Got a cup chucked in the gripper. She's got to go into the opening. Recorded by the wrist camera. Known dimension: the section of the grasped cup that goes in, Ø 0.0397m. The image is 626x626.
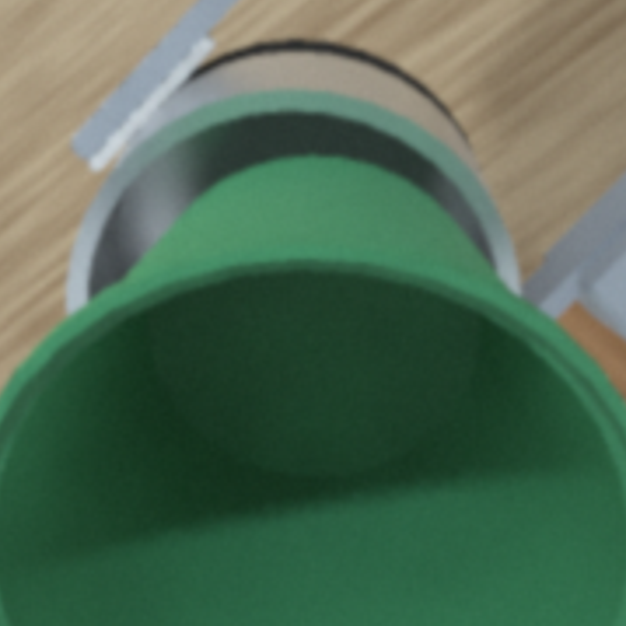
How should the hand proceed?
It's lined up and straight, so slide it straight in.
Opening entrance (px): [293, 317]
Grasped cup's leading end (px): [314, 327]
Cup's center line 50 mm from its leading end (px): [309, 571]
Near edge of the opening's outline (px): [302, 110]
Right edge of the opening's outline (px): [499, 327]
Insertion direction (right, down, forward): [0.02, -0.43, 0.90]
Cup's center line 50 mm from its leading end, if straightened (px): [308, 570]
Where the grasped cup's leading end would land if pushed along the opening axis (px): [314, 327]
